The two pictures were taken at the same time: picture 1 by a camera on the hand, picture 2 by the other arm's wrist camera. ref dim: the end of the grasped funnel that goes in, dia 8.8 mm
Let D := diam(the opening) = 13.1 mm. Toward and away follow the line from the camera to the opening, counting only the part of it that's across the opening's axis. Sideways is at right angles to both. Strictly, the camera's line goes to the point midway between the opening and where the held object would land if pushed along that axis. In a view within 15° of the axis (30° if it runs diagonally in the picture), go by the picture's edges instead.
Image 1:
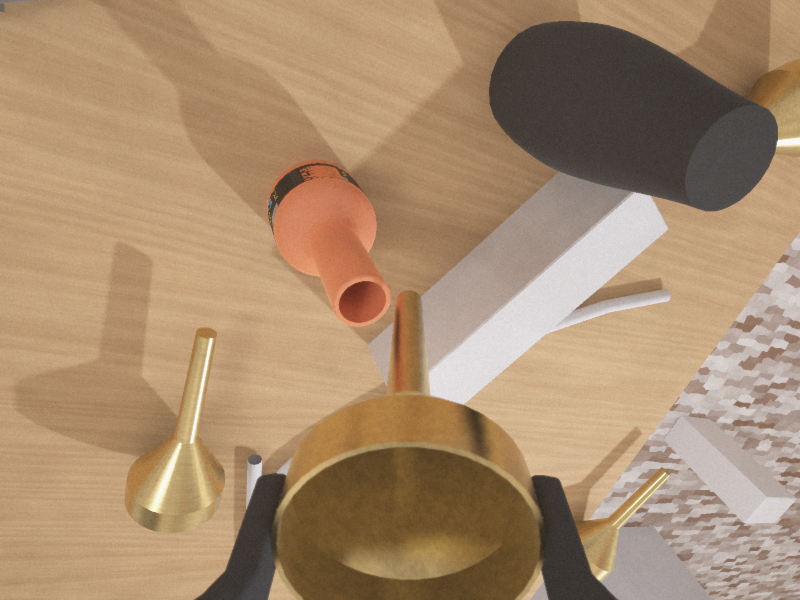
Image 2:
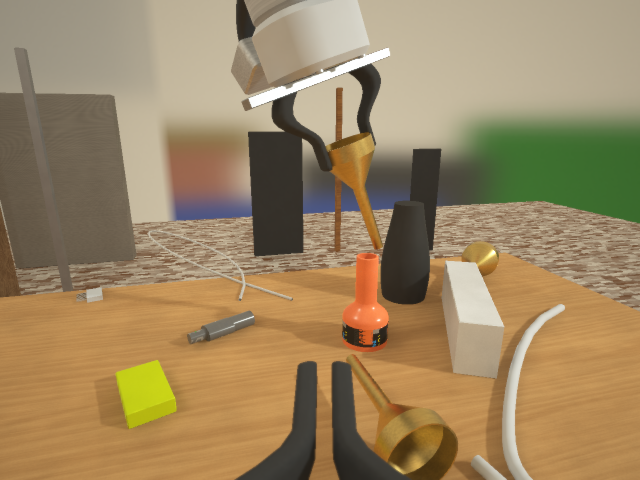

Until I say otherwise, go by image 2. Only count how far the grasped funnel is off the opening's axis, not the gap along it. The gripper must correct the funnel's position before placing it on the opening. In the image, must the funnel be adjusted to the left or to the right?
To the left
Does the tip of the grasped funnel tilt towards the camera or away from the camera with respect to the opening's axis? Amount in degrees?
away, 8°
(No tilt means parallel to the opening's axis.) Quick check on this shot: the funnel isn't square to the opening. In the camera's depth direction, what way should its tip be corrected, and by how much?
Toward the camera, 8°
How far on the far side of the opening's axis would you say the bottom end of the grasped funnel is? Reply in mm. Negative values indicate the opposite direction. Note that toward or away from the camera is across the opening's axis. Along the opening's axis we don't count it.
8
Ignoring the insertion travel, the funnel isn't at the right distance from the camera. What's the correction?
Bring it closer to the camera.
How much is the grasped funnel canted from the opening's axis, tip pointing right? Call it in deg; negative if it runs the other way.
19
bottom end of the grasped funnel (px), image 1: x=408, y=302
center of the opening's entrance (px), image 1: x=362, y=302
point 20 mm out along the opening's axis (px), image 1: x=384, y=345
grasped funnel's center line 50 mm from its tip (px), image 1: x=408, y=416
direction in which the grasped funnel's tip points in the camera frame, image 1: [0.01, -0.41, 0.91]
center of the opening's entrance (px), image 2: x=367, y=256
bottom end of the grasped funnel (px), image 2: x=378, y=247
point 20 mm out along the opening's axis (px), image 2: x=368, y=229
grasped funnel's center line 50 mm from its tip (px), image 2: x=357, y=184
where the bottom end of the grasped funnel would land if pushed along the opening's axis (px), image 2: x=378, y=252
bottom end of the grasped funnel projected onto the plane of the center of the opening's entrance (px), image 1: x=403, y=293
